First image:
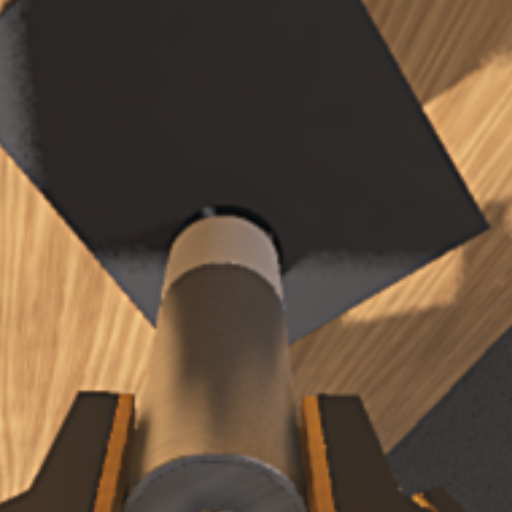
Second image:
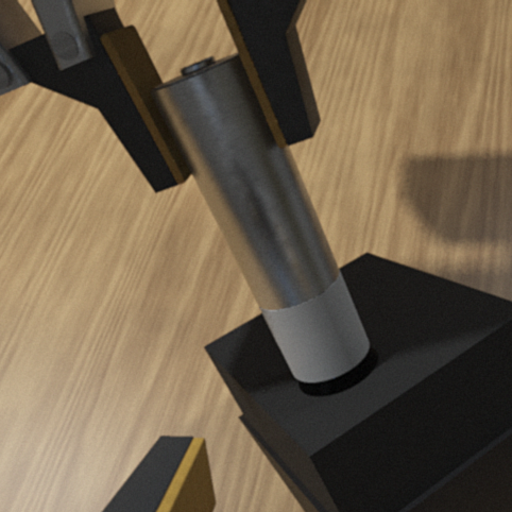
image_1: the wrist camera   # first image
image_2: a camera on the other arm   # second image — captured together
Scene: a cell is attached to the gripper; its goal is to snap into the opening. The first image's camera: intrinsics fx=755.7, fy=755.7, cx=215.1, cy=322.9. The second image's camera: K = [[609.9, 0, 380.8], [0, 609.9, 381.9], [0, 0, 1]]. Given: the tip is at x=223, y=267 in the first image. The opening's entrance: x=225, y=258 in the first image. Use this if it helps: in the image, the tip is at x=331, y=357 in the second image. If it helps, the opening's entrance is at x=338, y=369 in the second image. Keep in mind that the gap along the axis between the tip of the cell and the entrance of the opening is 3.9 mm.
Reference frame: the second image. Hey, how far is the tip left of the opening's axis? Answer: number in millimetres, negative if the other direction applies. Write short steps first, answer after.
Tip at x=331, y=357, opening at x=338, y=369
Gap along the axis ≈ 3.9 mm
Pushed straight in, it lands at x=336, y=369
Its miss has a component of 1.5 px left
Scale that way ≈ 3.86 px/mm
Offset = 1.5 / 3.86 = 0.4 mm
Final answer: 0.4
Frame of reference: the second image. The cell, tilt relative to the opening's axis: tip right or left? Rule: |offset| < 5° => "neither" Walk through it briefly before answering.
Tip at x=331, y=357
50 mm back along its center line: x=244, y=168
If it were straight, that would be at x=244, y=168
The difference has a component of 0.0 px left
At about 4.73 px/mm, that's 0.0 / 4.73 = 0.0 mm
Its back end leans asin(0.0 / 50) = 0° that way
Final answer: neither
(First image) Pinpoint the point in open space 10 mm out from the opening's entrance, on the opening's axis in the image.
x=224, y=280
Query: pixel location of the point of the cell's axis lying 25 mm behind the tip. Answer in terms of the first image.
x=221, y=330
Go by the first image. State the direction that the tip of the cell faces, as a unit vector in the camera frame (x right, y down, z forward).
[0.02, -0.48, 0.88]
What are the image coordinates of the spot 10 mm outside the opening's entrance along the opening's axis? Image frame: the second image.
x=323, y=337
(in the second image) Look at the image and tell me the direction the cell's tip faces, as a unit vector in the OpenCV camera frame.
[0.32, 0.78, 0.54]
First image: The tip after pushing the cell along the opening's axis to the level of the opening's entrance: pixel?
x=223, y=259
